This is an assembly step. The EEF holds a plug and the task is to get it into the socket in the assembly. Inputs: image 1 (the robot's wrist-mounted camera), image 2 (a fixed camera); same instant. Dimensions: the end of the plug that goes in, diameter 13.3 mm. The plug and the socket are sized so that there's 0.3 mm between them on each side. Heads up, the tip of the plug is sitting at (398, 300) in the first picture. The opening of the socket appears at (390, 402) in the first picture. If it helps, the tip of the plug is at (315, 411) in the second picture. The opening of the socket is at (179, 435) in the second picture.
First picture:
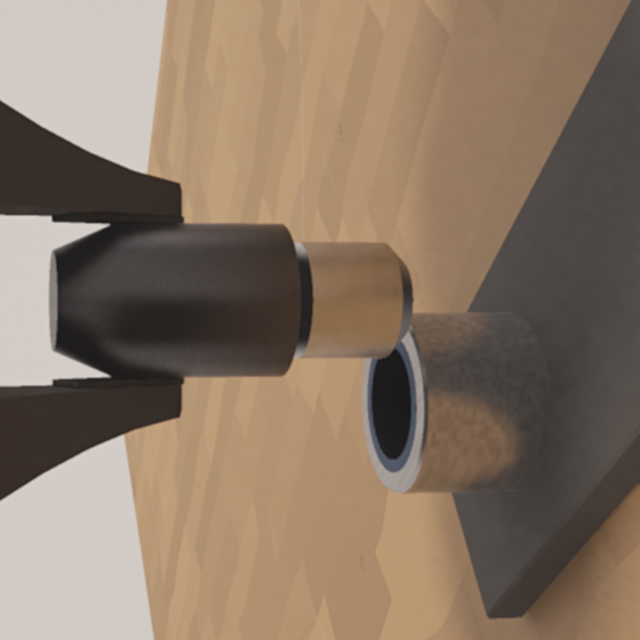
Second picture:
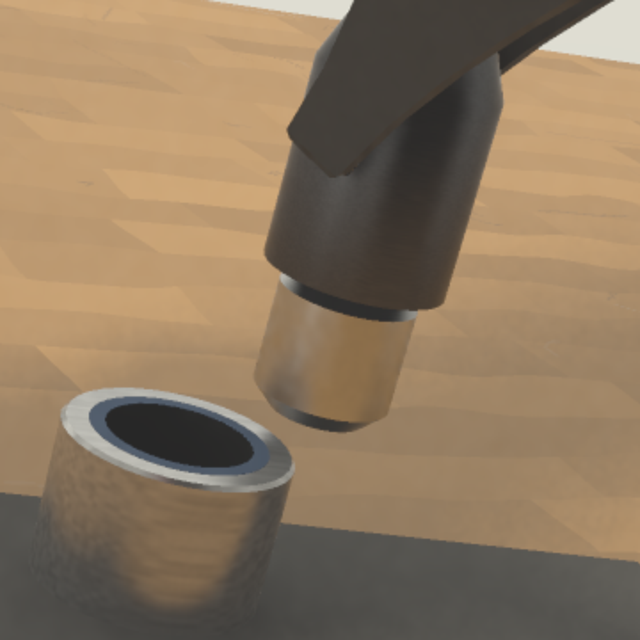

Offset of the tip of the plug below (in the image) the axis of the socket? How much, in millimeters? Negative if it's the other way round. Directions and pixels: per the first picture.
-12.1

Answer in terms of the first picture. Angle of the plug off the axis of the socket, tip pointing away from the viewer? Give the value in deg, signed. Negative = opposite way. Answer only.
0

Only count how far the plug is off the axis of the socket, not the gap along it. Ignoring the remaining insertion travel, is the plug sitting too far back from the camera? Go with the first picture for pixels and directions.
No.
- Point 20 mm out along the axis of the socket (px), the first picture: (229, 404)
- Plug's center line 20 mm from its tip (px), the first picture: (227, 300)
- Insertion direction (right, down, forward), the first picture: [0.99, 0.00, 0.11]
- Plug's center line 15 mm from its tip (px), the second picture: (357, 263)
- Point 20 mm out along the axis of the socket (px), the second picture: (231, 228)
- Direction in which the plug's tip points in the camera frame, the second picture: [-0.24, 0.89, 0.39]
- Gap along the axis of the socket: 2.2 mm
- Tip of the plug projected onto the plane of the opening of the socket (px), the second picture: (309, 432)
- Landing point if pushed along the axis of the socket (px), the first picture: (416, 300)

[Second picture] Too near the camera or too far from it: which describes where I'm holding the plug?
Too far from it.

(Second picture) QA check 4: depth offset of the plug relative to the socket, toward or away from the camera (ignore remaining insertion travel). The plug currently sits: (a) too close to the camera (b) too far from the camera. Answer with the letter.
b
